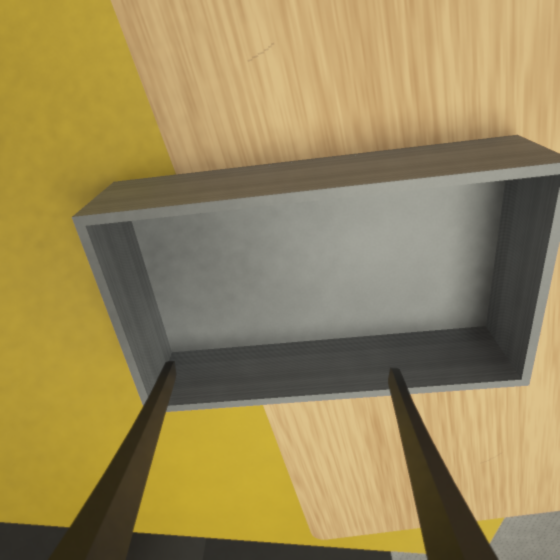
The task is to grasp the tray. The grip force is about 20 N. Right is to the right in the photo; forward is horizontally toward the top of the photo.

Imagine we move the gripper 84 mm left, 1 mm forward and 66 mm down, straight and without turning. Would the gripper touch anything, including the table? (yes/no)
no

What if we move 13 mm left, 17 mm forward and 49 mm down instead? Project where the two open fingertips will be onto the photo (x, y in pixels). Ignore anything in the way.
(166, 253) and (337, 257)

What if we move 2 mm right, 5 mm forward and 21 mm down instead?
(193, 318) and (385, 323)

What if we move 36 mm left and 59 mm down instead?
(126, 278) and (281, 282)
